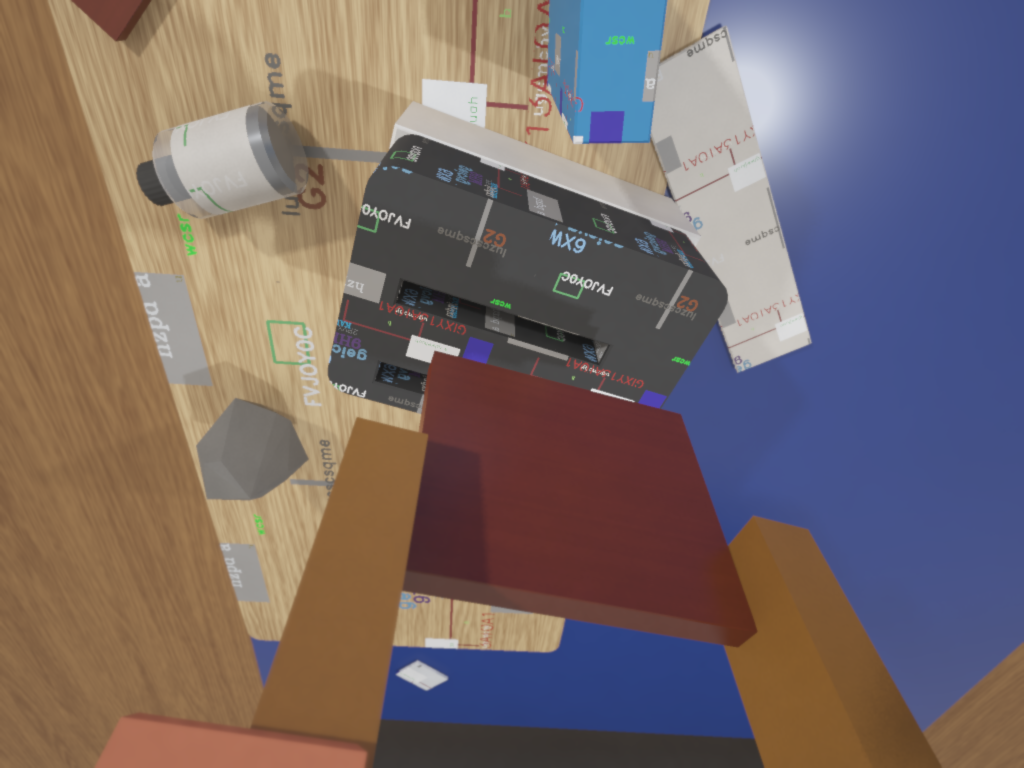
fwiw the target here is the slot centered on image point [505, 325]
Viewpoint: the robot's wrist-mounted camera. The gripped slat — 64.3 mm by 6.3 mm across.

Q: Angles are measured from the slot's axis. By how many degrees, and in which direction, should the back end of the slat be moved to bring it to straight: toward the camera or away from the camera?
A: 5°, toward the camera

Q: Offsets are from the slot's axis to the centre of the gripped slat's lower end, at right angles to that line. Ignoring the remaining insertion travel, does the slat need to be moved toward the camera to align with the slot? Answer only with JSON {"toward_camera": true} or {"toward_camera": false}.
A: {"toward_camera": false}

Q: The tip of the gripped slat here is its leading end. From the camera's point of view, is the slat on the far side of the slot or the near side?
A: The near side

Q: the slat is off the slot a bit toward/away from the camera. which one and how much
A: toward, 0.7 mm

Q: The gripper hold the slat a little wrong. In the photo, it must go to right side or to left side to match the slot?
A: Left side
